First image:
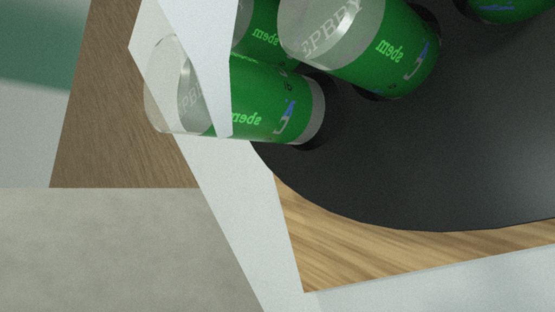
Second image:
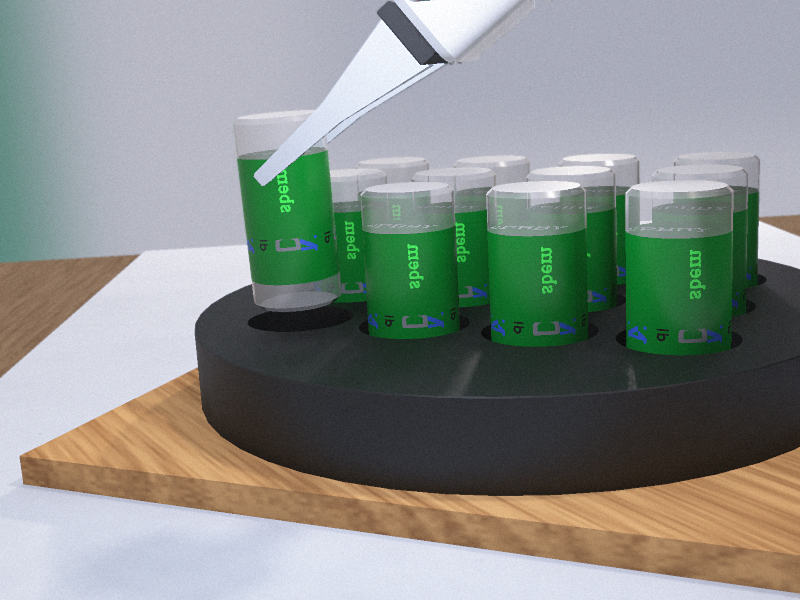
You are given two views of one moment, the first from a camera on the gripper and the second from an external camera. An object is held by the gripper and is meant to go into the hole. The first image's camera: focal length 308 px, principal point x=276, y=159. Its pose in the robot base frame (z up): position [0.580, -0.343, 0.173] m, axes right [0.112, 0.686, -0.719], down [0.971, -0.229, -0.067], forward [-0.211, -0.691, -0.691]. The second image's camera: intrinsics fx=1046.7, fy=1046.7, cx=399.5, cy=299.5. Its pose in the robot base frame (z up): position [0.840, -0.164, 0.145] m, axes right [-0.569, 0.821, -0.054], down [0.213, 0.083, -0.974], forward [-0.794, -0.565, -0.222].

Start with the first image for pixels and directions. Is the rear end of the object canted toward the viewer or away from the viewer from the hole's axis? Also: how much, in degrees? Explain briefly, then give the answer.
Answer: If it were straight, the object would be seen about 43° from end-on
It's seen about 43° from end-on
Its rear end leans 43 - 43 = 0°
Final answer: 0 deg

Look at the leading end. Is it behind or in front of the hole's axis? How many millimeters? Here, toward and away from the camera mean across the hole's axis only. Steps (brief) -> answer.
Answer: The first image: leading end at x=300, y=111, hole at x=307, y=111
The second image: leading end at x=298, y=301, hole at x=300, y=318
Let g be the gap along the axis, d the offset away from the first image's camera, and s the offset downward in the first image
s ≈ 0.8 mm
In the first image it looks 4.0 mm out along the axis: 0.67 g + 0.74 d = 4.0
In the second image it looks 7.1 mm out along the axis: 0.97 g + 0.22 d - 0.07 s = 7.1
Solving: g = 7.7 mm, d = -1.6 mm
Final answer: in front, 1.6 mm
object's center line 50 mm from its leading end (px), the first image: x=221, y=95
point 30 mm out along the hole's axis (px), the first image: x=267, y=101
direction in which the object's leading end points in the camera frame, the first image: [0.72, 0.03, 0.69]
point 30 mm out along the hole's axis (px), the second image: x=294, y=247
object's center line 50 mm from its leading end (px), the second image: x=285, y=180
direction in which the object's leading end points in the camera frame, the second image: [0.08, 0.97, 0.25]
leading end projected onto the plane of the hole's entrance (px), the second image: x=299, y=319
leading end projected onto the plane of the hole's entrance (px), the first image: x=309, y=113
